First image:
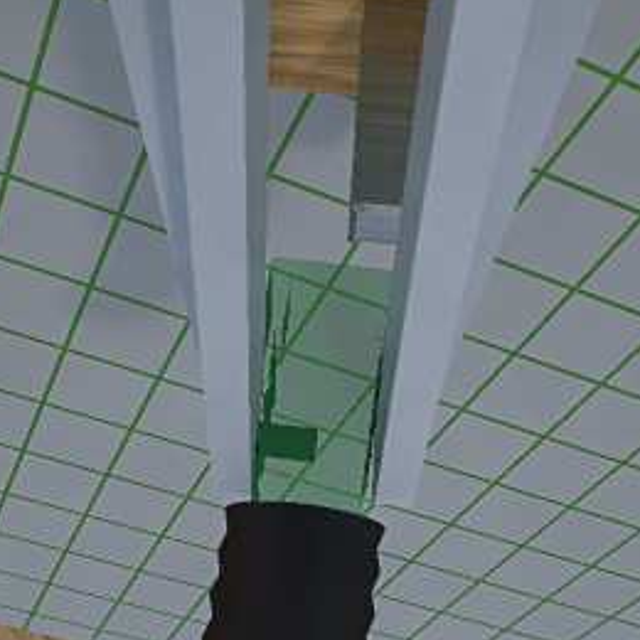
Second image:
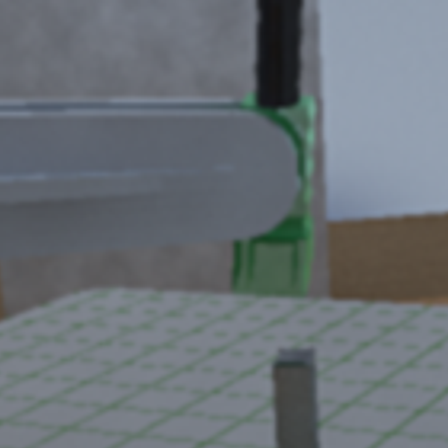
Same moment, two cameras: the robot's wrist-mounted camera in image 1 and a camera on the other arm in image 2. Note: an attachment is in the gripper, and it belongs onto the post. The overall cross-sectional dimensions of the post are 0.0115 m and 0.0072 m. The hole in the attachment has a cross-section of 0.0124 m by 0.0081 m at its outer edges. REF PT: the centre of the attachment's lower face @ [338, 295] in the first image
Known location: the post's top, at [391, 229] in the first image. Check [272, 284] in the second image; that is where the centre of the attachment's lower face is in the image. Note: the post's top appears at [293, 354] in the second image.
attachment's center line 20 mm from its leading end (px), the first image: [318, 426]
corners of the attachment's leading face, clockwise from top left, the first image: [271, 254], [410, 270], [400, 334], [271, 318]
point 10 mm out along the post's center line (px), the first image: [388, 284]
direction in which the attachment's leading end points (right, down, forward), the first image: [0.14, -0.91, 0.40]
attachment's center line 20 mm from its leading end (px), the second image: [275, 175]
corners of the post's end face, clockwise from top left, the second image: [279, 347], [314, 347], [309, 361], [272, 362]
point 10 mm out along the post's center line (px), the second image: [291, 303]
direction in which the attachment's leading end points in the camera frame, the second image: [-0.02, 0.90, 0.43]
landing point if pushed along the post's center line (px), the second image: [276, 364]
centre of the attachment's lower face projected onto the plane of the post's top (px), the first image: [344, 211]
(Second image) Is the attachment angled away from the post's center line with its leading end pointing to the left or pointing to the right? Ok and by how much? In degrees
left, 4.5°
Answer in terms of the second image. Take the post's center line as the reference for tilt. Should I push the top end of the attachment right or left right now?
Left
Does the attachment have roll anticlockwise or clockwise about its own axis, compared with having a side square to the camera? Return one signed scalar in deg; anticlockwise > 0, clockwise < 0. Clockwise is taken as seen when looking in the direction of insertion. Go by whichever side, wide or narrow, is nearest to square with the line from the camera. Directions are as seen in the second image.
-4.2
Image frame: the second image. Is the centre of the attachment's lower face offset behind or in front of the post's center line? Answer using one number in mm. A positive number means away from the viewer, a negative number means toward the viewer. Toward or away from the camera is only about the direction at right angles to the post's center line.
-6.4
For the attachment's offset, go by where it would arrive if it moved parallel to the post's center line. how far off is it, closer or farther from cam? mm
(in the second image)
closer, 6.4 mm
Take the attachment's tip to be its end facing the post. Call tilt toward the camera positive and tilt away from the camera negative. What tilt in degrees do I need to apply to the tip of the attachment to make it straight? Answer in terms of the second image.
+4.2°
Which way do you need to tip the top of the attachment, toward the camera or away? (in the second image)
away
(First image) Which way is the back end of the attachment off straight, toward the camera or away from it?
Away from the camera, by 4.7°.
